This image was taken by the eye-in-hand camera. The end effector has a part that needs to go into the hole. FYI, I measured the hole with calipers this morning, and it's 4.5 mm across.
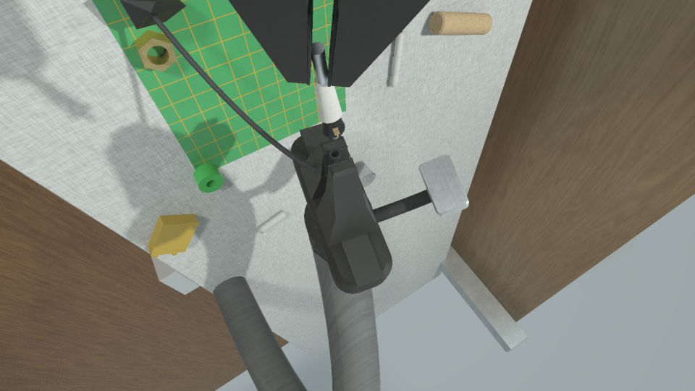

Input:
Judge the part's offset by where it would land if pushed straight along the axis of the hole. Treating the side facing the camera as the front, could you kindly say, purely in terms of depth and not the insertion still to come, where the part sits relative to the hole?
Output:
In front of it
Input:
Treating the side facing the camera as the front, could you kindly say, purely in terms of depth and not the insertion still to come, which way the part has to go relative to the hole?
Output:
Toward the back
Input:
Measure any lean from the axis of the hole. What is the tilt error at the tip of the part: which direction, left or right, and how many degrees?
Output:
Right, 5°
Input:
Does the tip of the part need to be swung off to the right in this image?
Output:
No.
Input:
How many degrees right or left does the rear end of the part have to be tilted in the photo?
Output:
5° right.
